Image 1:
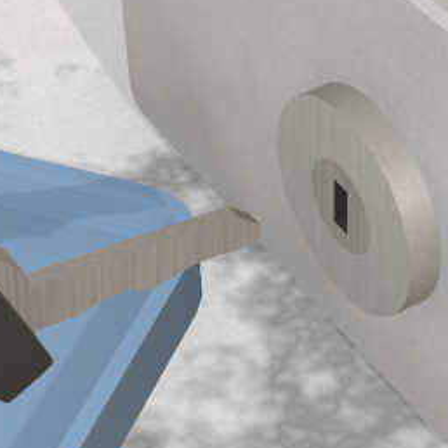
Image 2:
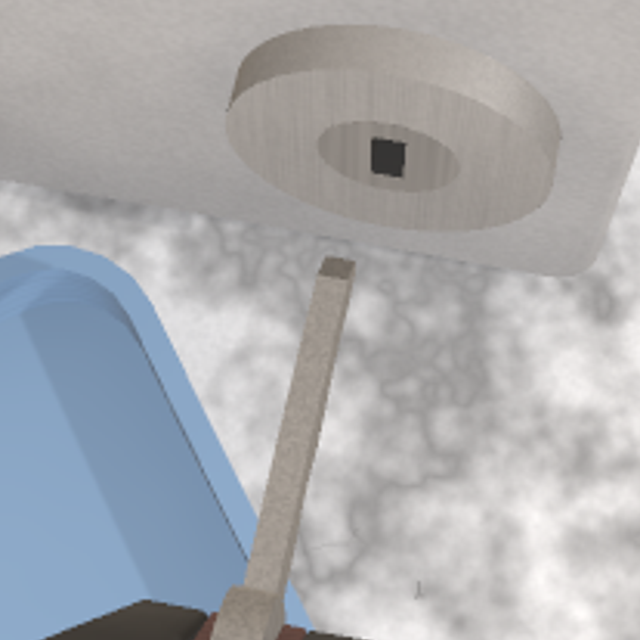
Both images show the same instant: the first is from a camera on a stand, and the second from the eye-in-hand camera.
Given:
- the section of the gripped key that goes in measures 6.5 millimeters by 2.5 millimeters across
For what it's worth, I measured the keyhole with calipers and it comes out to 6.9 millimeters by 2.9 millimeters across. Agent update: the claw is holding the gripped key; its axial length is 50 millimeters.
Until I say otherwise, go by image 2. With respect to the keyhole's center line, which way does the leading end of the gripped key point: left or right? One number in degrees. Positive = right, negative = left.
1
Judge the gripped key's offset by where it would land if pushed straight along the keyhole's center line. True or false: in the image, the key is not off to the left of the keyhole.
False
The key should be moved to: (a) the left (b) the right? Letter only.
b
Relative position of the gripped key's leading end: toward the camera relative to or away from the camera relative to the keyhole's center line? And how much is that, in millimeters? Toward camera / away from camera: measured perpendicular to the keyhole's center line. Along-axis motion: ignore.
toward, 0.7 mm
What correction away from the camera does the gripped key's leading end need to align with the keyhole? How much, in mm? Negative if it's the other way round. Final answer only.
0.7
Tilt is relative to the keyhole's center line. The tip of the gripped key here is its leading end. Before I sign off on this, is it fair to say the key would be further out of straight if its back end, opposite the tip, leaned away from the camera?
No
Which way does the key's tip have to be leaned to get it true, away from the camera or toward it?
Toward
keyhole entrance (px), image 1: [340, 206]
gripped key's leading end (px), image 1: [254, 225]
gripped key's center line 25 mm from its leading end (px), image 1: [62, 291]
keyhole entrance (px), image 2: [387, 157]
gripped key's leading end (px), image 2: [340, 263]
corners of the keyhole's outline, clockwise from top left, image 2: [371, 136], [406, 142], [403, 178], [370, 172]
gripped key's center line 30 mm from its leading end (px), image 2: [259, 611]
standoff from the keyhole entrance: 10.8 mm
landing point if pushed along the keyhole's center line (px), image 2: [365, 149]
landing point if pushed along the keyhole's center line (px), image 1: [331, 192]
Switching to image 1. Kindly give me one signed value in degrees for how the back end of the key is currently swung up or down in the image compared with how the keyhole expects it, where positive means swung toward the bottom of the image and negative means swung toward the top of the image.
-4°
